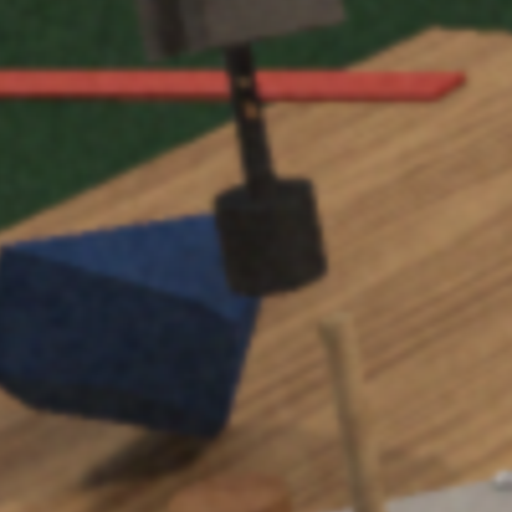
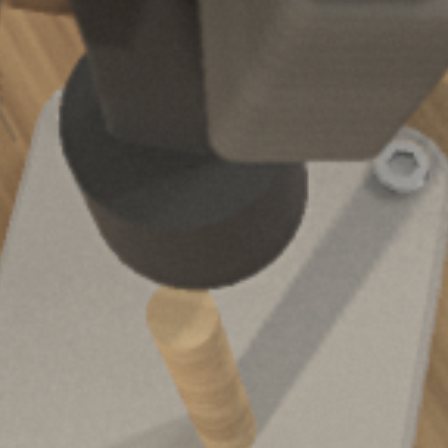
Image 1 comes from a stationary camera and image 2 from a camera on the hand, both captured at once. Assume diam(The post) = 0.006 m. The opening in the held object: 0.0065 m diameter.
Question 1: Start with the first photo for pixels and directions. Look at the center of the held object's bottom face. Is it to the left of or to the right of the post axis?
Left
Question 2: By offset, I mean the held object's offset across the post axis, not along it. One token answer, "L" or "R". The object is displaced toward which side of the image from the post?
L
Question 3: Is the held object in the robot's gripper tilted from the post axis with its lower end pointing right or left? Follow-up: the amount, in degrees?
0°
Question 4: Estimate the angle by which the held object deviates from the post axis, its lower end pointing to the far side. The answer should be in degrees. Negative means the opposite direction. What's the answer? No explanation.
0
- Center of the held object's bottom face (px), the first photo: [278, 278]
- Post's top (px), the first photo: [335, 318]
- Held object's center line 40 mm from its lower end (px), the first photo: [237, 57]
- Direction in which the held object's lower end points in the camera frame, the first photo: [0.16, 0.95, 0.26]
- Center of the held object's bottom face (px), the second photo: [197, 186]
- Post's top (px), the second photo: [181, 314]
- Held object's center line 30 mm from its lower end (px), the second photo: [151, 37]
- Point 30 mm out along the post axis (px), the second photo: [133, 195]
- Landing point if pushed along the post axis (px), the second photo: [208, 222]
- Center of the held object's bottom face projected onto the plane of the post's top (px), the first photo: [287, 327]
